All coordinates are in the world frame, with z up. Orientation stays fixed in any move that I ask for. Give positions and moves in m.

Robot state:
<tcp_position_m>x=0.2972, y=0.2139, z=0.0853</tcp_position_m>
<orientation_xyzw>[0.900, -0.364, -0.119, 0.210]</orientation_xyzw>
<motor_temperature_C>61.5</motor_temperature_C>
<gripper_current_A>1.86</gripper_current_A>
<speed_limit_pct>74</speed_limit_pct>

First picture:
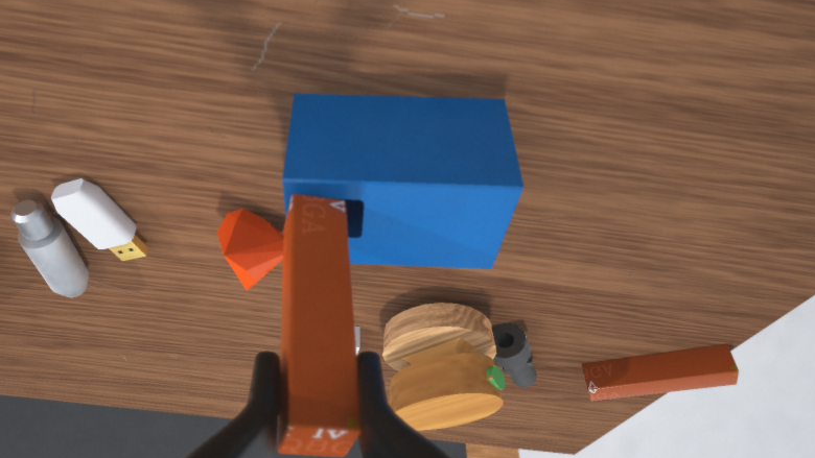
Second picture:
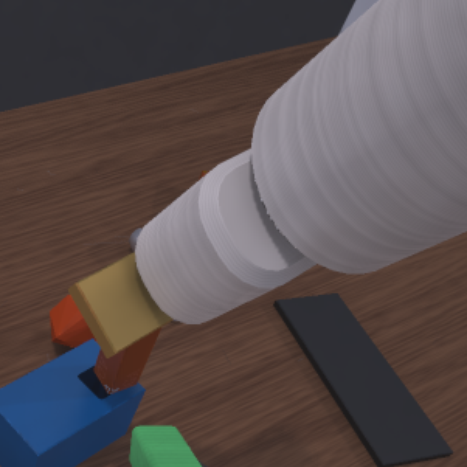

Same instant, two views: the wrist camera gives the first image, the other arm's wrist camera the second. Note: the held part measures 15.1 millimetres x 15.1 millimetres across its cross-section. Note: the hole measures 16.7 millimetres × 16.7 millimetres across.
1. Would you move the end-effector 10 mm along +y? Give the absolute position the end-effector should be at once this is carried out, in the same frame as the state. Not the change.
x=0.2972, y=0.2239, z=0.0853
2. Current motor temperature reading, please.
61.5 C
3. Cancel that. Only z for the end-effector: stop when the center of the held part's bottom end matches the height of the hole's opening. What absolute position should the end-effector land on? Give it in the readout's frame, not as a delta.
x=0.2972, y=0.2139, z=0.0843
